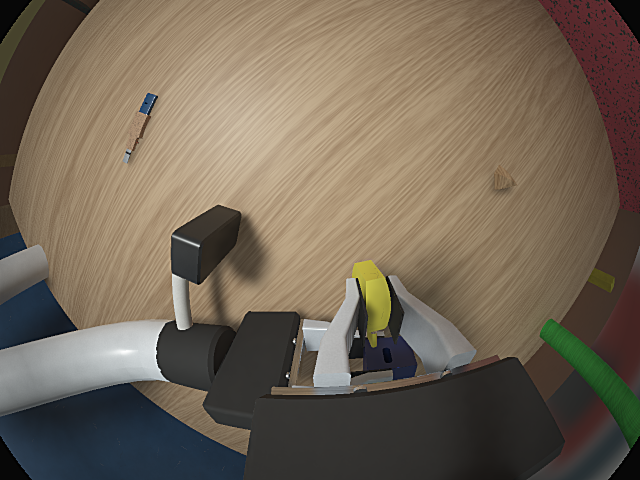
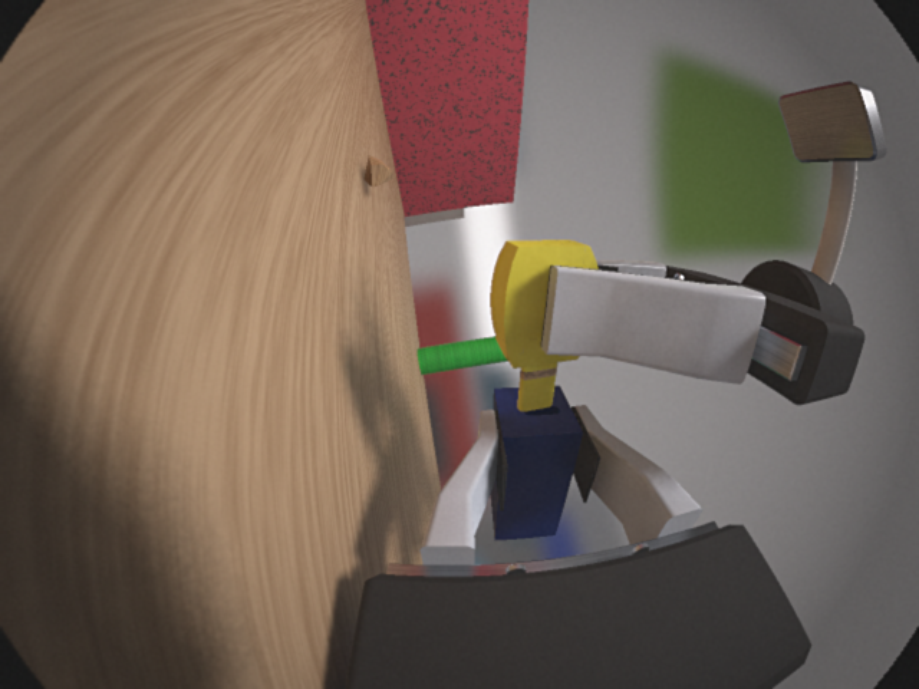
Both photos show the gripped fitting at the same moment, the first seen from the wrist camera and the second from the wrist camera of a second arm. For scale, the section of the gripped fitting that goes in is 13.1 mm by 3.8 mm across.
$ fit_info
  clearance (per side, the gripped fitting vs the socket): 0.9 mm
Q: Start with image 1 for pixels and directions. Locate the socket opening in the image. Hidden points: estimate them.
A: (387,355)

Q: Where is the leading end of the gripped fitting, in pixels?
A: (371,341)

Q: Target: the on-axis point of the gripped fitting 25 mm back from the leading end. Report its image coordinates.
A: (371,314)

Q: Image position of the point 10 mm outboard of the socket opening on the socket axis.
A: (388,345)

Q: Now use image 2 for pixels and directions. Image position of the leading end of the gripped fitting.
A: (534,406)

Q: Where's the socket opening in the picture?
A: (542,410)

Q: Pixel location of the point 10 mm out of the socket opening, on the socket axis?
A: (545,389)

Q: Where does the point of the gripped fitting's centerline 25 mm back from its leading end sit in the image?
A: (541,343)

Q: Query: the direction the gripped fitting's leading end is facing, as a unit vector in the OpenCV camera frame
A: [0.03, 0.89, 0.45]

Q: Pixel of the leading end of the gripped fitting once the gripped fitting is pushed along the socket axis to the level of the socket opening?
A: (532,427)

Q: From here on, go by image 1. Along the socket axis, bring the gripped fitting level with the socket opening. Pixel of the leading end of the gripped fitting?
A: (371,350)

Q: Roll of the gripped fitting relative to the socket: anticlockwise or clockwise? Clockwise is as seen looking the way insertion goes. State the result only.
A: Anticlockwise

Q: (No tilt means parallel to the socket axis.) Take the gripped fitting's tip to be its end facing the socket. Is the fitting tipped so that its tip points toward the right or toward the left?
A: Its tip points toward the right.

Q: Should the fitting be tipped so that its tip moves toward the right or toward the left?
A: Its tip should move toward the left.

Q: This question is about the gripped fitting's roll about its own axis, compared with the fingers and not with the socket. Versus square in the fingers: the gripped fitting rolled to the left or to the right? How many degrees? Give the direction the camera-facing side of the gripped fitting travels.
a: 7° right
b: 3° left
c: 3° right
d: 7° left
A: a

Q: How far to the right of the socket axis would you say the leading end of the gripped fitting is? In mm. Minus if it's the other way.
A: -11.6

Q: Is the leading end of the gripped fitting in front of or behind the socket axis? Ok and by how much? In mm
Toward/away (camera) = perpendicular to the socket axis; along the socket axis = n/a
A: Behind, 3.9 mm

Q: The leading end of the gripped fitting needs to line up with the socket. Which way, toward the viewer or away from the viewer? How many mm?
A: Toward, 3.9 mm

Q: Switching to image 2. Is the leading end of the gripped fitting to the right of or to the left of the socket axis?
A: Left

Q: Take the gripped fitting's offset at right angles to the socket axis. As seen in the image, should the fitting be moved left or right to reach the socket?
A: Right

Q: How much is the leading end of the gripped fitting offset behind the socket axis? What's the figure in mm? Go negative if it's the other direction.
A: -11.9

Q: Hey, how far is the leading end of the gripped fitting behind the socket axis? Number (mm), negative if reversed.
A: -11.9
